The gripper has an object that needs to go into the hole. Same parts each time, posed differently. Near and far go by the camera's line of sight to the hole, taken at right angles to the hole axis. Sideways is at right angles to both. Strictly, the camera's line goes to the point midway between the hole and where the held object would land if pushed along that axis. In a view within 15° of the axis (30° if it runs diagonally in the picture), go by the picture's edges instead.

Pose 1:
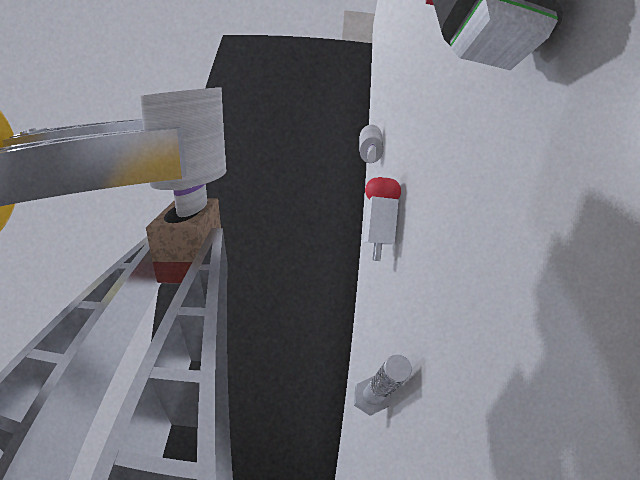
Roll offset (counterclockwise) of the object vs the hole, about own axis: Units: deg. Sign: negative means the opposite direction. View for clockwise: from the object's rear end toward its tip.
-7.6

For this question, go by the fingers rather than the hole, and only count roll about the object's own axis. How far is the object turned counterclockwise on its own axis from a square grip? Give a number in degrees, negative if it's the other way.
-7.6

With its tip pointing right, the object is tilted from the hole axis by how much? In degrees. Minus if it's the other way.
0.0

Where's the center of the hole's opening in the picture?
(184, 211)

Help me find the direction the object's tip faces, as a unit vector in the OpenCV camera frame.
[0.00, 0.91, 0.41]

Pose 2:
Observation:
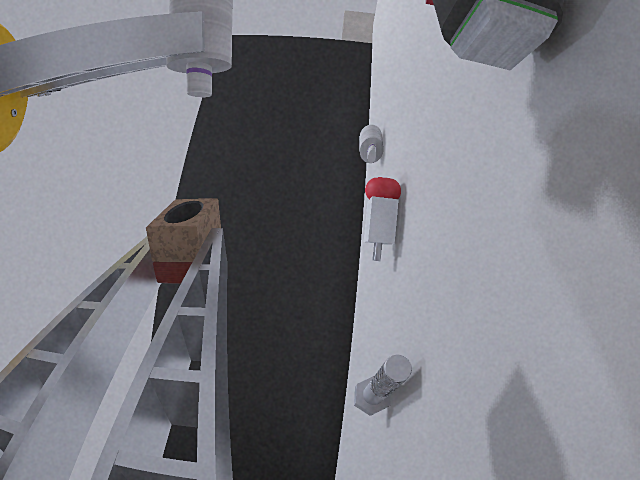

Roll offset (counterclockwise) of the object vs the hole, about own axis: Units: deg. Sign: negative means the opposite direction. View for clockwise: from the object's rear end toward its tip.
-1.4

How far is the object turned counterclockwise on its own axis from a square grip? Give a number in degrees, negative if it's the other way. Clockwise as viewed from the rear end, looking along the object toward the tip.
-6.5

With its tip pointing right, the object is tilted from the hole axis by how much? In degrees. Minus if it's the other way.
-2.9

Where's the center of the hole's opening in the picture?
(184, 211)

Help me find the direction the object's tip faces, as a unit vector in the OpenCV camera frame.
[0.01, 0.97, 0.26]
